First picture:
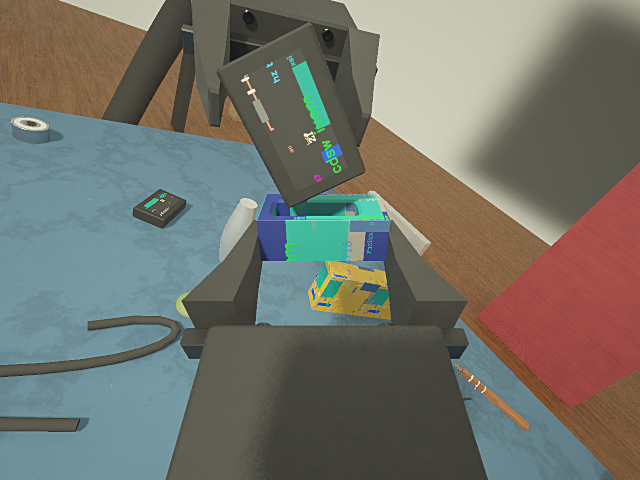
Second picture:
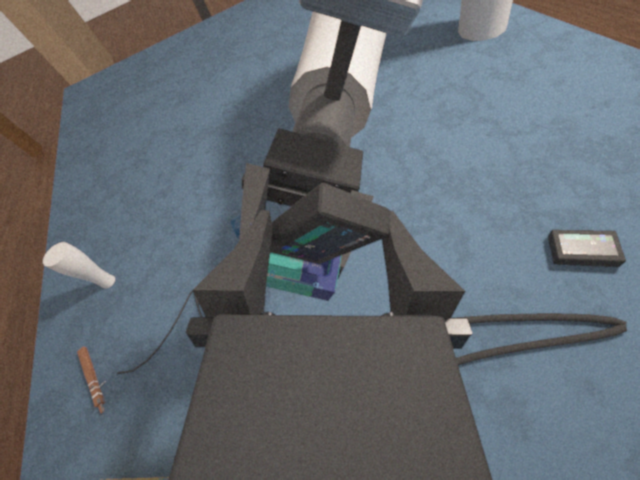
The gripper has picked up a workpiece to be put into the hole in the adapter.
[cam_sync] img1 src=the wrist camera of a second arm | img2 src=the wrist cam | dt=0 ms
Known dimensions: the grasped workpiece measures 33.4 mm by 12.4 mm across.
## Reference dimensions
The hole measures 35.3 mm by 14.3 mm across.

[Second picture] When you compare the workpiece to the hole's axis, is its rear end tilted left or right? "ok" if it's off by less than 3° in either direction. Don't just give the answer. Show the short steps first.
Leading end at [293, 246]
50 mm back along its center line: [356, 211]
If it were straight, that would be at [305, 191]
The difference has a component of 54.9 px right
At about 2.76 px/mm, that's 54.9 / 2.76 = 19.9 mm
Its rear end leans asin(19.9 / 50) = 23° that way, so its leading end points left
=> right
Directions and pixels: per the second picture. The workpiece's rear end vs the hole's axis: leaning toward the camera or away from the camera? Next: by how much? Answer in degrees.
0°
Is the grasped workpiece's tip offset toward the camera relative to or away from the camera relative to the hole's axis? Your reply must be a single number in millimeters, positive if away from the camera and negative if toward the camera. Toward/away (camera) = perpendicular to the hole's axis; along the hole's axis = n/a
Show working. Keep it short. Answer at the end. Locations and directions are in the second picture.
The second picture: leading end at [293, 246], hole at [298, 255]
The first picture: leading end at [324, 186], hole at [315, 207]
Let g be the gap along the axis, d the offset away from the second picture's camera, and s the offset to the right in the second picture
s ≈ -3.8 mm
In the second picture it looks 3.8 mm out along the axis: 0.38 g + 0.93 d + 0.03 s = 3.8
In the first picture it looks 8.2 mm out along the axis: 0.91 g - 0.42 d + 0.01 s = 8.2
Solving: g = 9.3 mm, d = 0.4 mm
=> 0.4
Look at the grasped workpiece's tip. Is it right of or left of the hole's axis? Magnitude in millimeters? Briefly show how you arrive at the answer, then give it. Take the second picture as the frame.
Leading end at [293, 246], hole at [298, 255]
Gap along the axis ≈ 9.3 mm
Pushed straight in, it lands at [291, 253]
Its miss has a component of 7.3 px left
Scale that way ≈ 1.92 px/mm
Offset = 7.3 / 1.92 = 3.8 mm
=> left, 3.8 mm
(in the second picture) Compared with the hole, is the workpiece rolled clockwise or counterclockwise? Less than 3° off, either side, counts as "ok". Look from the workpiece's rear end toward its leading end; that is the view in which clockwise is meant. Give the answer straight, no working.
counterclockwise
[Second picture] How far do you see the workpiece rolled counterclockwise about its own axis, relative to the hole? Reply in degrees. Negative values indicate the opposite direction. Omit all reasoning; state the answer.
9
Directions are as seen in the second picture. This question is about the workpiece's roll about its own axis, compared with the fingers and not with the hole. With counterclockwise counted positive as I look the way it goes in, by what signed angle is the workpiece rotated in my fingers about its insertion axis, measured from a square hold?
-4°
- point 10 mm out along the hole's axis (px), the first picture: [315, 184]
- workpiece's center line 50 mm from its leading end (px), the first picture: [264, 52]
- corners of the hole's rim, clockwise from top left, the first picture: [275, 200], [356, 200], [360, 214], [270, 214]
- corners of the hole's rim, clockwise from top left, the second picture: [268, 235], [333, 251], [328, 276], [261, 260]
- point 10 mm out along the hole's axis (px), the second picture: [300, 248]
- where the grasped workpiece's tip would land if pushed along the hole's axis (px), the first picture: [324, 207]
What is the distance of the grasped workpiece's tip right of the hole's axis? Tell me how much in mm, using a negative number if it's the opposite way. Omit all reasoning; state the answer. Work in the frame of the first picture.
3.8
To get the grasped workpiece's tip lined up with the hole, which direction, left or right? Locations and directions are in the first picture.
left
